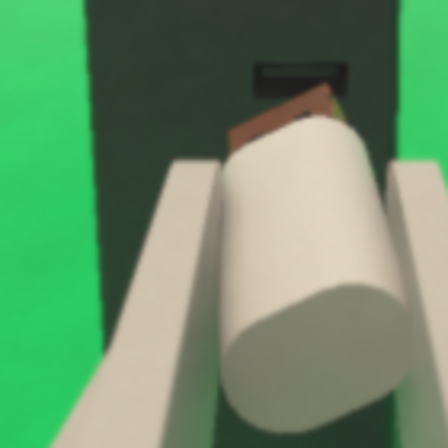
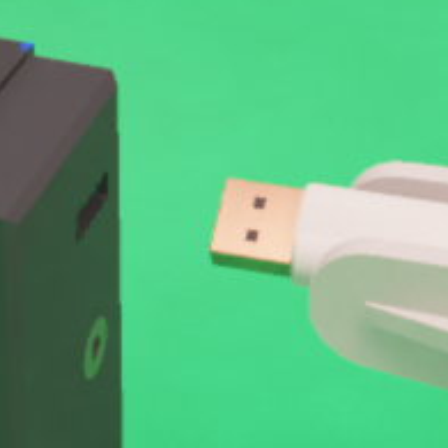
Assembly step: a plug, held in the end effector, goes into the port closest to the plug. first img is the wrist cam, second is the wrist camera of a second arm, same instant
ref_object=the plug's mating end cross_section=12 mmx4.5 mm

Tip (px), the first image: (285, 123)
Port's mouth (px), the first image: (300, 80)
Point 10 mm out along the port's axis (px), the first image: (299, 111)
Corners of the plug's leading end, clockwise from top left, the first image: (227, 130), (326, 82), (344, 116), (246, 164)
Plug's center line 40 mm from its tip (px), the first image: (318, 350)
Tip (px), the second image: (218, 220)
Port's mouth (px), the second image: (92, 206)
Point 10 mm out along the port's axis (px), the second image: (155, 218)
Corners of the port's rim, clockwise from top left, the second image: (107, 169), (107, 196), (77, 244), (76, 215)
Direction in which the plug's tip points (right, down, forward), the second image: [-0.97, -0.10, 0.21]
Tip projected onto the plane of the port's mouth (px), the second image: (88, 194)
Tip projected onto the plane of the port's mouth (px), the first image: (288, 57)
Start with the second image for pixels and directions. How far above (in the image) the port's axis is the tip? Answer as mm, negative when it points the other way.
1
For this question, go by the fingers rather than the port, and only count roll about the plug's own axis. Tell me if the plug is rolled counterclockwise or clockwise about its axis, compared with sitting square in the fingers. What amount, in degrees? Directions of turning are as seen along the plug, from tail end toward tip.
Counterclockwise, 26°
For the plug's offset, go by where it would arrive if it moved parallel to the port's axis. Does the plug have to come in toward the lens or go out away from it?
out
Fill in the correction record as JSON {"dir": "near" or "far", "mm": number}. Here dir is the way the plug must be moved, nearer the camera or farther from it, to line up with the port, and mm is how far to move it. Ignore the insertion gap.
{"dir": "far", "mm": 3}
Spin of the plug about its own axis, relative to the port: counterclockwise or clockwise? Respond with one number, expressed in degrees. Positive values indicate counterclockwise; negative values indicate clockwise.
26
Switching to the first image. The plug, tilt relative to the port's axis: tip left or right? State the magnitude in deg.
Left, 4°
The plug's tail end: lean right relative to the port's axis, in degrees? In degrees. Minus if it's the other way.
4
